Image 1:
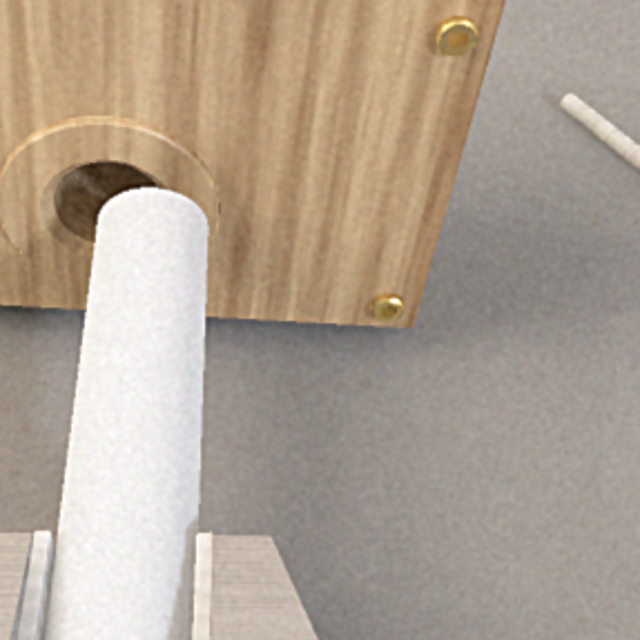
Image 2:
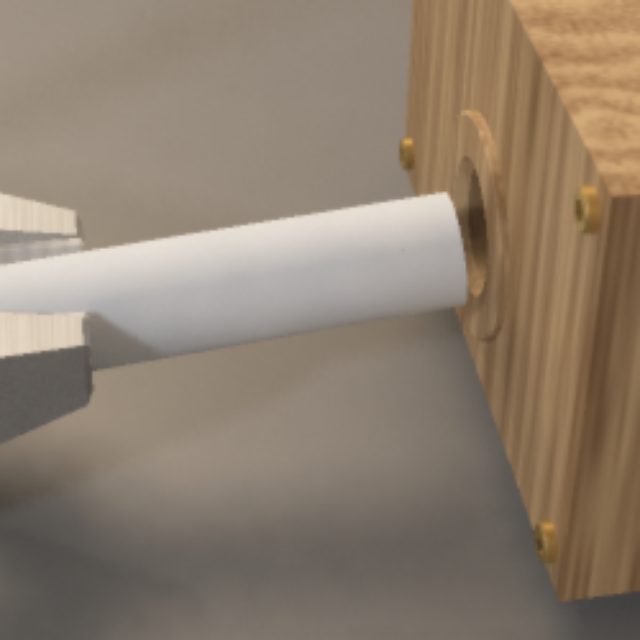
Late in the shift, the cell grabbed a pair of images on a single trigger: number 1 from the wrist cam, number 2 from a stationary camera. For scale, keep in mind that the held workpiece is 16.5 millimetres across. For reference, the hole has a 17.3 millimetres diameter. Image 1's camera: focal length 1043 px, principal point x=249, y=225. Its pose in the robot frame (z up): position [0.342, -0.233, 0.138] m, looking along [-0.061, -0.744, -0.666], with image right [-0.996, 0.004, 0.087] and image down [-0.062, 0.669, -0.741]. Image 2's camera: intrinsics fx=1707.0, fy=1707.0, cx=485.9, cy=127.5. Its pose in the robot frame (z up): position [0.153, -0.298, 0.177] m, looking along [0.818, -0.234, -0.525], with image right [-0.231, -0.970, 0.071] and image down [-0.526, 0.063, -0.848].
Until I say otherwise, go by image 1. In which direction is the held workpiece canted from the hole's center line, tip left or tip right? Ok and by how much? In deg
0.9° left

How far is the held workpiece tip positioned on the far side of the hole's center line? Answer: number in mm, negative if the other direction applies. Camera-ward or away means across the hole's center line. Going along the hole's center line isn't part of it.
-2

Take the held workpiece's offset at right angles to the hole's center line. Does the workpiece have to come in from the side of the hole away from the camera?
No

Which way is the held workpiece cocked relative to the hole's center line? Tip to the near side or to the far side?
near side

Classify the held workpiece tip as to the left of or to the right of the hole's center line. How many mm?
7 mm right

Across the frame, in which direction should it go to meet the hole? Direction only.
left
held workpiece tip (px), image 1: x=153, y=226
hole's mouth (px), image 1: x=108, y=212
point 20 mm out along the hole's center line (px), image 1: x=94, y=306
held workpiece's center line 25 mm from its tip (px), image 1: x=142, y=364
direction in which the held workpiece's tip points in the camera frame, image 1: [0.00, -0.74, 0.67]
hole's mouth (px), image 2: x=470, y=226
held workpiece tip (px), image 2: x=454, y=248
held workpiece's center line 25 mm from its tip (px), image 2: x=282, y=278
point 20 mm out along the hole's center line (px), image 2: x=337, y=236
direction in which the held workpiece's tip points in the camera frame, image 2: [0.97, -0.15, 0.18]
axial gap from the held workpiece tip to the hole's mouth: 4 mm
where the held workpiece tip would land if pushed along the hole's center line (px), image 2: x=481, y=246
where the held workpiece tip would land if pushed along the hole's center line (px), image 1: x=155, y=208

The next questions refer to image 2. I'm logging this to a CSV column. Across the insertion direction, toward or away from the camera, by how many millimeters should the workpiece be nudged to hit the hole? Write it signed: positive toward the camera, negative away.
-7
